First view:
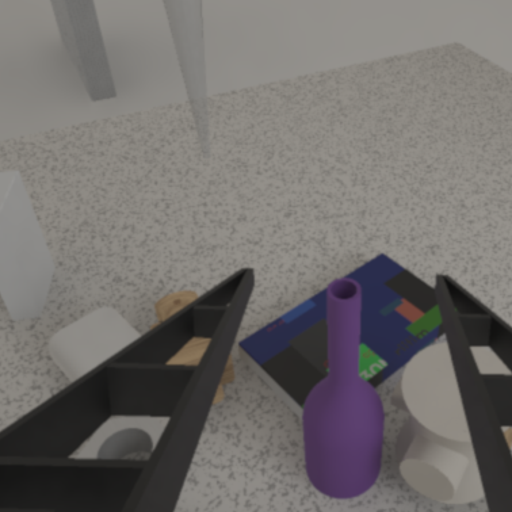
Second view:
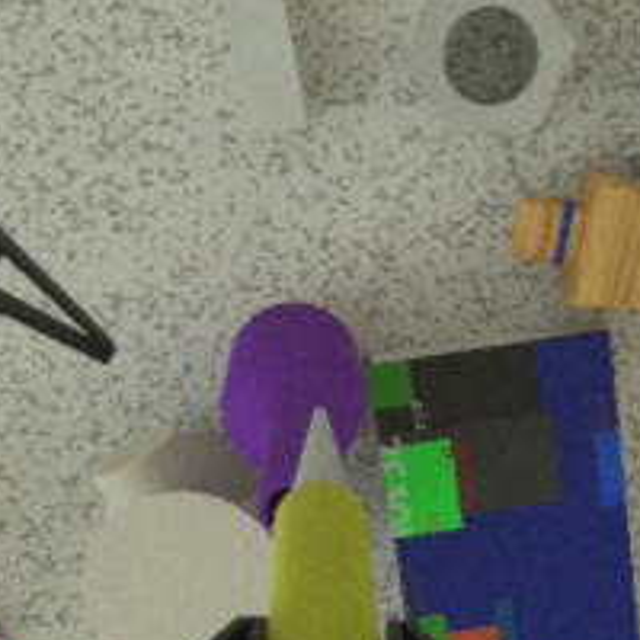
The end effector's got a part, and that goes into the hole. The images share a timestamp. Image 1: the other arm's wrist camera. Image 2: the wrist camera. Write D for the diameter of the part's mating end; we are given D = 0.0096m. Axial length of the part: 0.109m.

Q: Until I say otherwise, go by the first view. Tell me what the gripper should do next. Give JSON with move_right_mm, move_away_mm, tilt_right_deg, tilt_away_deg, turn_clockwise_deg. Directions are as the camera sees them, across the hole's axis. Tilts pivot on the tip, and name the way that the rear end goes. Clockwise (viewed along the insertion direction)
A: {"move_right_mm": 40.9, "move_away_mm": 12.9, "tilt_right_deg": 0, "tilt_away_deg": 0, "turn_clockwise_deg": 0}
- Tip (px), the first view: (207, 157)
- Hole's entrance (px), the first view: (344, 289)
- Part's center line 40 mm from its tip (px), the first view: (185, 17)
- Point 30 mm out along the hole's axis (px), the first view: (344, 227)
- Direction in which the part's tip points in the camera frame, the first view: [-0.03, 0.79, 0.61]
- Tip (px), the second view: (320, 413)
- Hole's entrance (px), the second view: (288, 510)
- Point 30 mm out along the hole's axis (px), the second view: (285, 564)
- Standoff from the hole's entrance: 70 mm
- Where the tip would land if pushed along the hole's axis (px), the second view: (318, 314)
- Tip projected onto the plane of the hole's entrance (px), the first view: (233, 325)
